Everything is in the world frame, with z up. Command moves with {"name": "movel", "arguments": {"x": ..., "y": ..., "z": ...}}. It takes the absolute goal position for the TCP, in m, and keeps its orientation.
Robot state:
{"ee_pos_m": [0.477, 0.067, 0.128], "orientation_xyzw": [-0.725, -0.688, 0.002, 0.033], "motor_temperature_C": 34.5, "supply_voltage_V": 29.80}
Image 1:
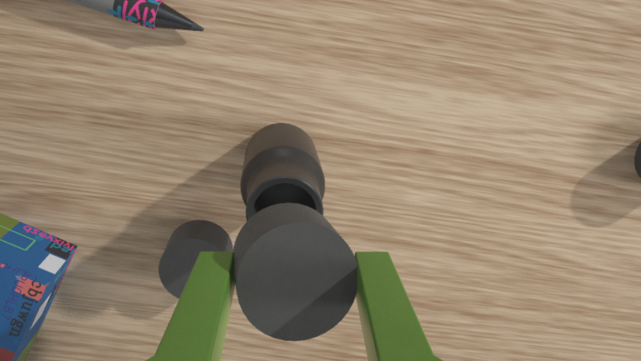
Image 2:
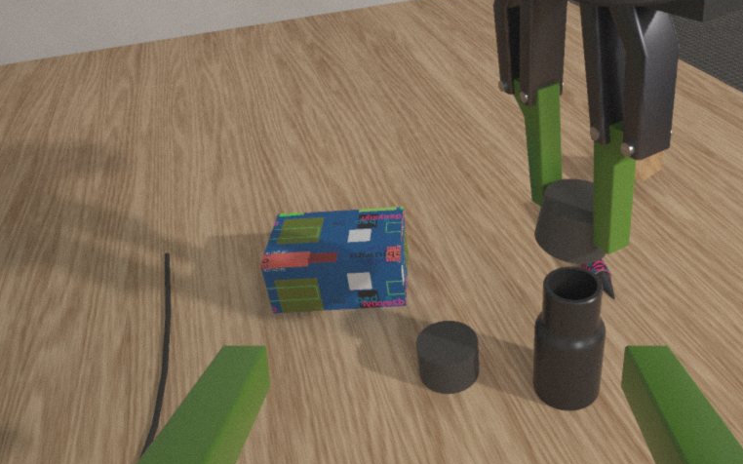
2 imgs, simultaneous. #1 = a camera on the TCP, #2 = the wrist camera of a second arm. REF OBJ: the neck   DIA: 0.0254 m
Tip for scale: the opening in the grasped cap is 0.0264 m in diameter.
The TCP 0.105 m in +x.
{"name": "movel", "arguments": {"x": 0.582, "y": 0.067, "z": 0.128}}
